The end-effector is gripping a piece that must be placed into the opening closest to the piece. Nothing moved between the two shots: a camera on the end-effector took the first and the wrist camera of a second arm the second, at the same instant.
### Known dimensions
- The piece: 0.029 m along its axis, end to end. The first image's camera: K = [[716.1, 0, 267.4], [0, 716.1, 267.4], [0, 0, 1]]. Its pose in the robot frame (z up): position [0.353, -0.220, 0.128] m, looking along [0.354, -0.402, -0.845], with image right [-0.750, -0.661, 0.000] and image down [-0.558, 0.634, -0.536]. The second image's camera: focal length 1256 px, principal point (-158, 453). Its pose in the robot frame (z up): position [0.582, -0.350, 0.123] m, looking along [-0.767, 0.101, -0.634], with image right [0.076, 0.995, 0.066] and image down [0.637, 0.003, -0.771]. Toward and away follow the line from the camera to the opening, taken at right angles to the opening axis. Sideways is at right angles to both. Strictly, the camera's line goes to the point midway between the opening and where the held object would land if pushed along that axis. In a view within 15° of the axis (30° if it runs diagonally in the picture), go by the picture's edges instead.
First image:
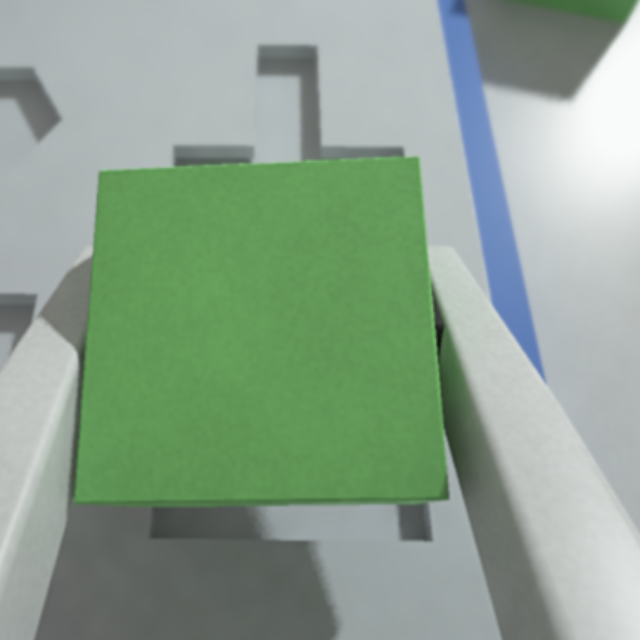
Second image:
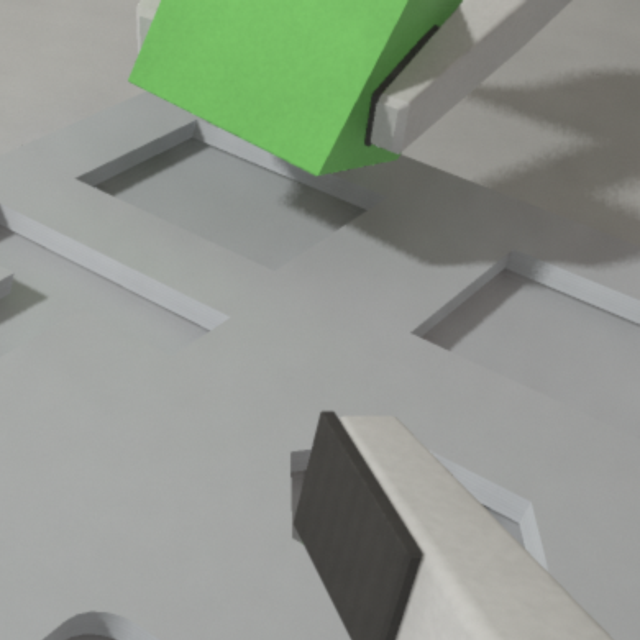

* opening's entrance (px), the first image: (289, 405)
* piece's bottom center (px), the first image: (275, 370)
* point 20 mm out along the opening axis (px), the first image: (293, 351)
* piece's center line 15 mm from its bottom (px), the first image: (267, 347)
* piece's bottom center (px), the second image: (265, 122)
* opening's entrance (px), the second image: (232, 187)
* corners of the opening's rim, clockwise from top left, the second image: (74, 178), (196, 119), (387, 197), (274, 271)
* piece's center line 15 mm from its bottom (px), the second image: (305, 38)
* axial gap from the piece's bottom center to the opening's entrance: 13.8 mm
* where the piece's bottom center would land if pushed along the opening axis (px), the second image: (244, 192)
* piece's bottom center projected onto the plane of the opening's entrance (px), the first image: (274, 405)

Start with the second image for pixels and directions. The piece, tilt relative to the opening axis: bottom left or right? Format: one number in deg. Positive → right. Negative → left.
-9

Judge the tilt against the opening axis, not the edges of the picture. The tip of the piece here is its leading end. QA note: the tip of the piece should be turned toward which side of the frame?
Right

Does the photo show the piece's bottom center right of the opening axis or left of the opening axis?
right

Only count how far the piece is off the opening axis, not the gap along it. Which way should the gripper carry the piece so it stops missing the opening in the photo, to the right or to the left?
It should carry it to the left.

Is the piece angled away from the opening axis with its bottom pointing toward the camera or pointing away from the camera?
toward

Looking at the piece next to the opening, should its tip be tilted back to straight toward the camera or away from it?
Its tip should be tilted back away from the camera.

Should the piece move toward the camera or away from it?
away

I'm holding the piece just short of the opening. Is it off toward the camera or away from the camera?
It's off toward the camera.

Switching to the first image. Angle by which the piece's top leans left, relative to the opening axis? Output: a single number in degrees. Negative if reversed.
4

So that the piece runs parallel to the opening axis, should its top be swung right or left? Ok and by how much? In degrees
4° right

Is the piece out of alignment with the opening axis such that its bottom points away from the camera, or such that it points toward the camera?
away
